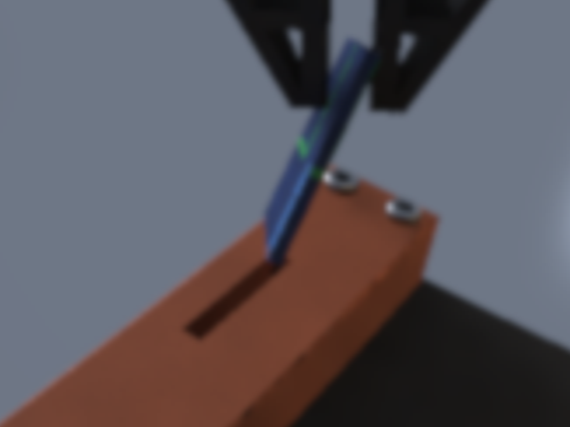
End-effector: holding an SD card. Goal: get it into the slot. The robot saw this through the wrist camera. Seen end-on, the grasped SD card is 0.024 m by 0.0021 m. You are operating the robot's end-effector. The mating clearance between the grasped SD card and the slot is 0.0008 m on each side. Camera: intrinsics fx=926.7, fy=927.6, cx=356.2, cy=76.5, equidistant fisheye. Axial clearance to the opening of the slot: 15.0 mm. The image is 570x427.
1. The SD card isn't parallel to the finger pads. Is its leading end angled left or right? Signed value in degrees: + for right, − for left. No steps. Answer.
-23

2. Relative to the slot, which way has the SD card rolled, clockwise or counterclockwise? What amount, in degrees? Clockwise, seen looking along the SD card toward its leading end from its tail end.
Counterclockwise, 30 degrees

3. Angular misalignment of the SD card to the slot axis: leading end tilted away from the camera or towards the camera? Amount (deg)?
Towards, 24 degrees

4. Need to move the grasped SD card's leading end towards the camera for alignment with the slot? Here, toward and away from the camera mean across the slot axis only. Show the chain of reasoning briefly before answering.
Leading end at (271, 238), slot at (239, 293)
Gap along the axis ≈ 15.0 mm
Pushed straight in, it lands at (260, 310)
Its miss has a component of 13.4 px towards the camera
Scale that way ≈ 4.21 px/mm
Offset = 13.4 / 4.21 = 3.2 mm
=> No

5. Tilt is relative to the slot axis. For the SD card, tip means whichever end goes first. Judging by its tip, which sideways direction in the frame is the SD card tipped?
Left

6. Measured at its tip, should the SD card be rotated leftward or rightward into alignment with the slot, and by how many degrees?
Rightward, 16°

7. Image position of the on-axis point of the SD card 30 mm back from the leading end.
(357, 57)

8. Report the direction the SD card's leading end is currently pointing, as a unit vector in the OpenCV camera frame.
[-0.43, 0.90, 0.05]

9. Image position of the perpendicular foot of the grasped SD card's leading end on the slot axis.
(249, 222)
